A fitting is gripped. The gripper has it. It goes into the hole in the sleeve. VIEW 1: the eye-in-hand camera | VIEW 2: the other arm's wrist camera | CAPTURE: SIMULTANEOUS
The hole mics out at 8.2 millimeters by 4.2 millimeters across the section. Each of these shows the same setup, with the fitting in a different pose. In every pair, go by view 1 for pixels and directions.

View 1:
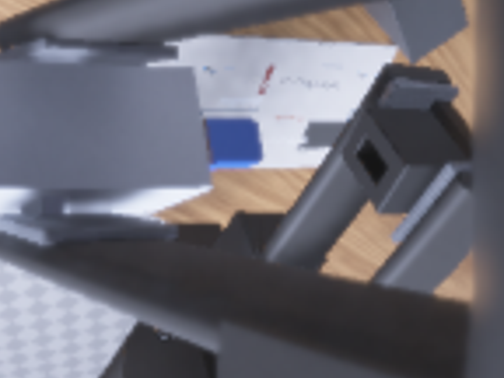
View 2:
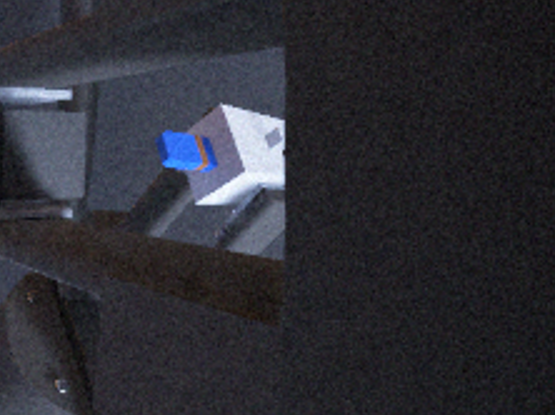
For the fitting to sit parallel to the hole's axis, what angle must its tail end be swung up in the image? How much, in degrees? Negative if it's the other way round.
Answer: +1
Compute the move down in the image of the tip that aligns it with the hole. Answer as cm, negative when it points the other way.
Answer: +0.23
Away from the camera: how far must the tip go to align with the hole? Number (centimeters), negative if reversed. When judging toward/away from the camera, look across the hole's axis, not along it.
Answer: +0.08
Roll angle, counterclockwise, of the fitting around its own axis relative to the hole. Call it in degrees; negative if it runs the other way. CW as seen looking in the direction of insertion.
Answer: -32
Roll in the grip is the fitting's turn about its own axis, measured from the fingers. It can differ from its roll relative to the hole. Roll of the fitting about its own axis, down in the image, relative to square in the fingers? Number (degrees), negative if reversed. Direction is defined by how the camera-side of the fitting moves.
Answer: -16
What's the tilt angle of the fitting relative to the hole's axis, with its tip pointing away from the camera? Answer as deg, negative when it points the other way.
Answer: +6
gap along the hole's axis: 2.51 cm

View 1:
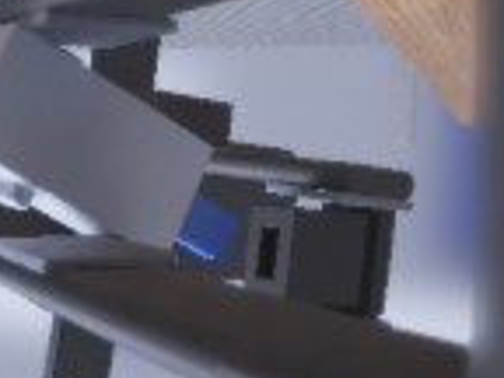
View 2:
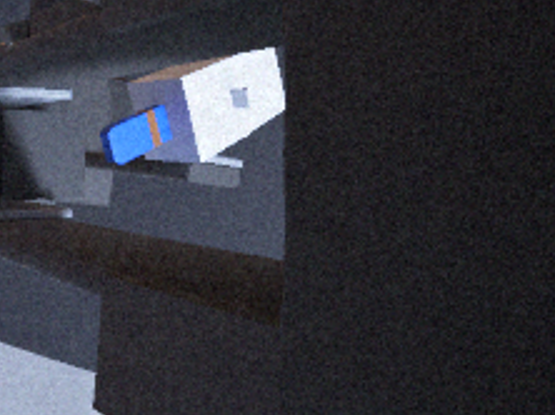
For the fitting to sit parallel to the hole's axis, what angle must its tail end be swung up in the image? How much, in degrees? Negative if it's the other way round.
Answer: -20
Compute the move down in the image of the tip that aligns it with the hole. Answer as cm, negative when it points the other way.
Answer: +0.14
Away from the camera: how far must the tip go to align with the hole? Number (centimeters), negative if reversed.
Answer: -0.32
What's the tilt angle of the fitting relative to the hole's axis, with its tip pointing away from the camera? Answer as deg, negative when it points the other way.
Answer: +5
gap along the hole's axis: 0.63 cm

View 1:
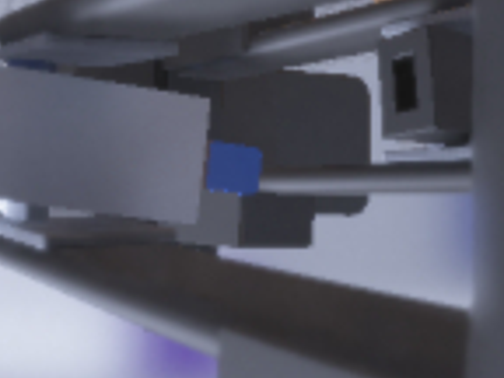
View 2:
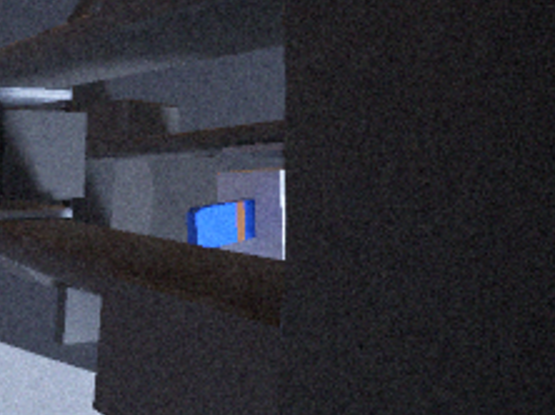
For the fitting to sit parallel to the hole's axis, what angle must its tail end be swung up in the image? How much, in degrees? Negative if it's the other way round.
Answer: -4
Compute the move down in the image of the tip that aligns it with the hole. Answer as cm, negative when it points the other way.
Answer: -1.57
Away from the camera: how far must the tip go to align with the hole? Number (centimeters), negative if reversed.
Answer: -1.79
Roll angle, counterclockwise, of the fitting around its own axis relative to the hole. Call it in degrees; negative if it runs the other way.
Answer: -7
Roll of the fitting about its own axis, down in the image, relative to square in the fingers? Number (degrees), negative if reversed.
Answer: 0
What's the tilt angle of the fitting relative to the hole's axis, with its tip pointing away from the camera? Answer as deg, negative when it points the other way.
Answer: 0
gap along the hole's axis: 1.35 cm

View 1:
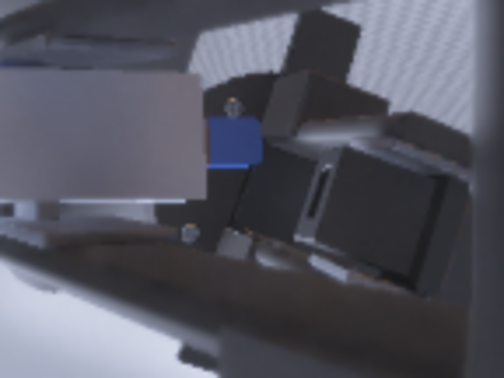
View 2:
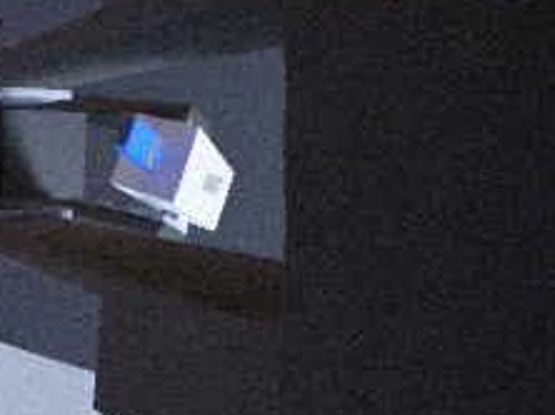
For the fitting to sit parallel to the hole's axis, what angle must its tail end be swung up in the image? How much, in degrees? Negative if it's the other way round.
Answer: +16
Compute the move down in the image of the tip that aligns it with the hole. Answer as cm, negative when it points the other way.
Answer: +0.41
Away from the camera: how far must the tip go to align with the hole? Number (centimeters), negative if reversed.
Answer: -0.19
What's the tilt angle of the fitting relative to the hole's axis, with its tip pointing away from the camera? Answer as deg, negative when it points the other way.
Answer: +28
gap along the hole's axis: 1.20 cm

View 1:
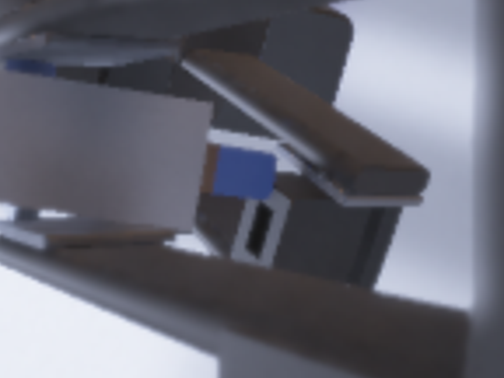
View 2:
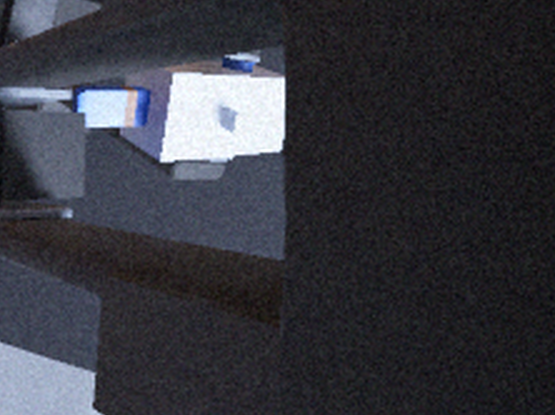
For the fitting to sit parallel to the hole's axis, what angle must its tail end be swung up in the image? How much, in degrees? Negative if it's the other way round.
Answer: -5
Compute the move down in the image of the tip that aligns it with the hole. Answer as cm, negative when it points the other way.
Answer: +0.82
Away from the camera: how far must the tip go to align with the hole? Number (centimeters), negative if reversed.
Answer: +0.31
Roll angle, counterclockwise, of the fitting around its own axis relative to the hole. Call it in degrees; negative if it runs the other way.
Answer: +16
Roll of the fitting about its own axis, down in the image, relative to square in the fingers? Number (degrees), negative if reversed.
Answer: +3
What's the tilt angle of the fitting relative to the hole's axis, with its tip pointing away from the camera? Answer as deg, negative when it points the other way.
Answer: -5
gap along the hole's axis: 0.05 cm

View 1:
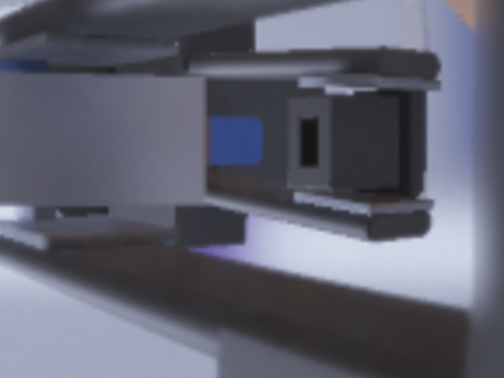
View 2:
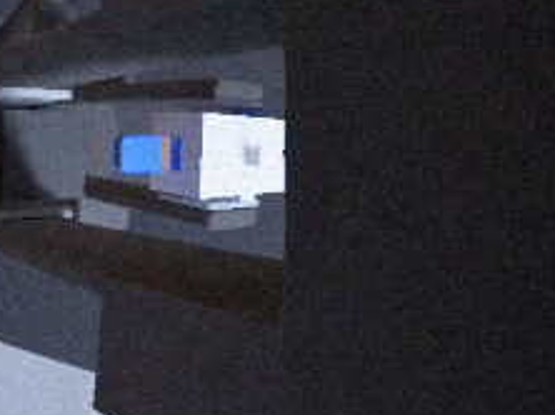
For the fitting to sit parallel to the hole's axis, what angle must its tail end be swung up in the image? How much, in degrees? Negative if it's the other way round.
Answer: 0
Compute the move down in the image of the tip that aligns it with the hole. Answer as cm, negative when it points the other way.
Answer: 0.00
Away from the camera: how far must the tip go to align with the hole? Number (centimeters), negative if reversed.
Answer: 0.00
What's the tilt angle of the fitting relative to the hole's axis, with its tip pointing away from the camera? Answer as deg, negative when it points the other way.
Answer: 0
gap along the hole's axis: 1.12 cm
